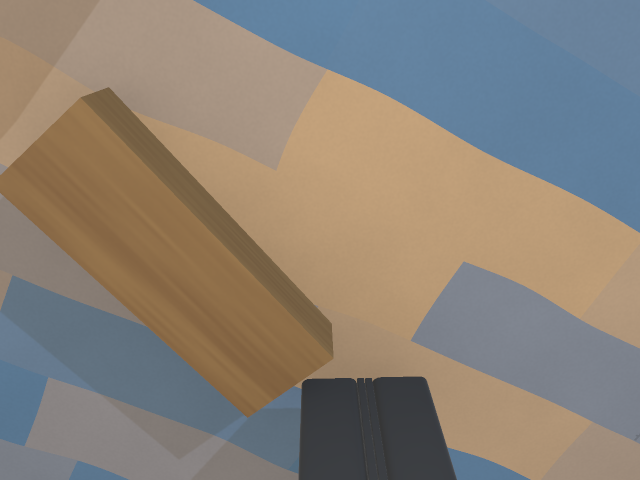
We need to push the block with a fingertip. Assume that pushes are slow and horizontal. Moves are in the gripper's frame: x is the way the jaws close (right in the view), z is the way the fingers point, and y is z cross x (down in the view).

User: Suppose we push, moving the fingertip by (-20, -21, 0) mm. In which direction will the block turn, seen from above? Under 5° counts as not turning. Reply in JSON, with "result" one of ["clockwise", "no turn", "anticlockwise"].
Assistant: {"result": "no turn"}
